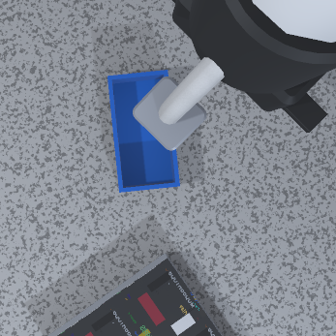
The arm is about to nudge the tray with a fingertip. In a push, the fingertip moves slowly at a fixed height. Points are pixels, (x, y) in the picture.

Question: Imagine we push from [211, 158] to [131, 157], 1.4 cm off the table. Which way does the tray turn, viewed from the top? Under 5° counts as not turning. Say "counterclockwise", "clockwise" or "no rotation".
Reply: clockwise
